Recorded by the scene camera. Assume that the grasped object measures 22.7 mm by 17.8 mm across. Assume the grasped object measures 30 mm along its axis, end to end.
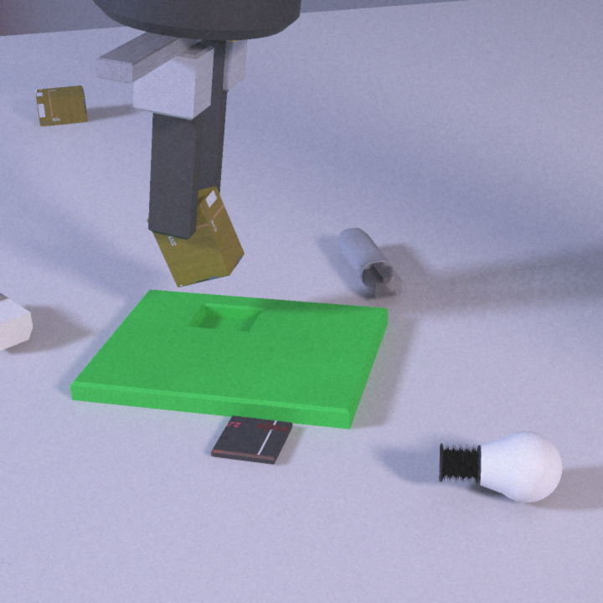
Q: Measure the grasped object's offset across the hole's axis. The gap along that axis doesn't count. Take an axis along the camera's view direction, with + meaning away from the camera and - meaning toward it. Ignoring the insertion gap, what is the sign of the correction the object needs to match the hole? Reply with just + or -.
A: -
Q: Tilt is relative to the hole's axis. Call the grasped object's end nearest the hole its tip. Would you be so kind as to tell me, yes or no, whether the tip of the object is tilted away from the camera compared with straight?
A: No
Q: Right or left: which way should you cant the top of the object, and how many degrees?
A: Right, 18 degrees
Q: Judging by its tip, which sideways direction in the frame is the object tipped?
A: Right
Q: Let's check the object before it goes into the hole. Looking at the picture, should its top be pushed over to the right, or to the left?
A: Right
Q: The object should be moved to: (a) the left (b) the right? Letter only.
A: b
